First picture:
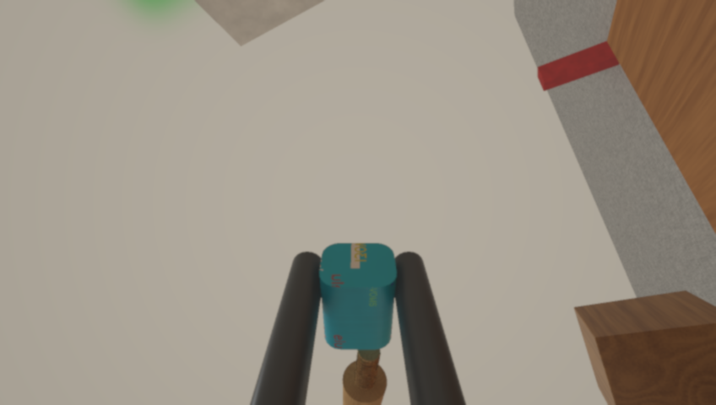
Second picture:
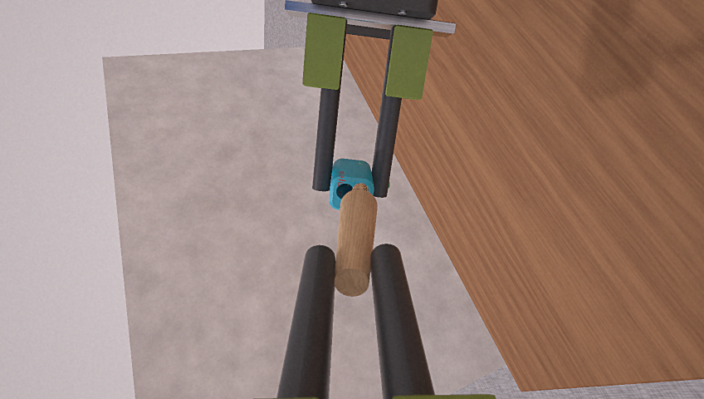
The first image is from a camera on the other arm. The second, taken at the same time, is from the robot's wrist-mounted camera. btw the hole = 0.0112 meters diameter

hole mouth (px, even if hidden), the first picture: (347, 333)
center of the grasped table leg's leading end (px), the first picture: (369, 350)
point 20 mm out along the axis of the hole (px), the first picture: (348, 361)
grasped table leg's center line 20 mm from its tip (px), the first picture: (365, 377)
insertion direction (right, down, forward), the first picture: [0.00, -0.84, -0.55]
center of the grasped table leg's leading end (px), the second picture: (360, 190)
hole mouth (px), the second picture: (345, 191)
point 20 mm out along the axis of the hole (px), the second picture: (344, 205)
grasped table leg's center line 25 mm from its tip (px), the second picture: (358, 208)
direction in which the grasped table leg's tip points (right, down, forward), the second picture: [0.06, -0.42, 0.90]
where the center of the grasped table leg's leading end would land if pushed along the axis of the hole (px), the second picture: (360, 186)
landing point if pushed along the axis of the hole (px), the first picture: (369, 342)
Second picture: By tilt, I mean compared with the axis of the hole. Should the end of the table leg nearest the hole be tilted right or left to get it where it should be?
left
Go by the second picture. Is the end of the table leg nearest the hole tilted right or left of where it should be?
right
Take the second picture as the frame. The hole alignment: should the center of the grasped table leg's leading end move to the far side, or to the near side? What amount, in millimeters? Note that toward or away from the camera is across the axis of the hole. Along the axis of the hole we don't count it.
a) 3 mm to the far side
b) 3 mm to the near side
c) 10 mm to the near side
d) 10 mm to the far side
a
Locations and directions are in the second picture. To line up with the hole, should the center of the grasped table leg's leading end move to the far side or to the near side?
far side
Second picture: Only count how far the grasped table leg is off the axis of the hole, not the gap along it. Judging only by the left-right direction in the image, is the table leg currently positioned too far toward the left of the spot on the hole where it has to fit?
No
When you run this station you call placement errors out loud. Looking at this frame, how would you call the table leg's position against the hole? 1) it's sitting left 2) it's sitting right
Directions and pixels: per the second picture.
2
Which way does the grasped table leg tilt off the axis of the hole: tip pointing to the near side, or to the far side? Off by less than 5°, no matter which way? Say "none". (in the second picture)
none
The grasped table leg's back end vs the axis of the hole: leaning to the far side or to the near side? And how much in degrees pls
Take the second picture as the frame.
0°
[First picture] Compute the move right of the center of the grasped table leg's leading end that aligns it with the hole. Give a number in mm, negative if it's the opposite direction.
-9
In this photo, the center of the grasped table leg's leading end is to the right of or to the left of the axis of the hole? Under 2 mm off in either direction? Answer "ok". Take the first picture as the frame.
right
